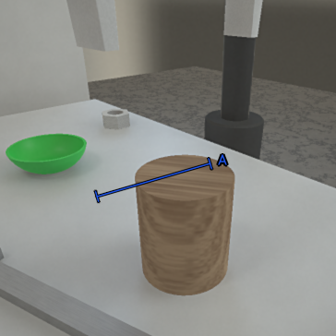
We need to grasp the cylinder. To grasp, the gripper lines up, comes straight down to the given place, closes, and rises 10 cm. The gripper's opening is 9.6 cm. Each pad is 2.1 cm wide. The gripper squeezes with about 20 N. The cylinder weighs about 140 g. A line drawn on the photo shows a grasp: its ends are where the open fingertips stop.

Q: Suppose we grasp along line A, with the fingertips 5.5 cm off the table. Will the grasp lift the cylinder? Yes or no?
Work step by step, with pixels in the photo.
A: Open fingertips: (97, 196) and (210, 163)
Way in: clear.
The fingers overlap it by 1.9 cm from their tips.
They only catch its edge, so the first finger pushes it aside.
Answer: No
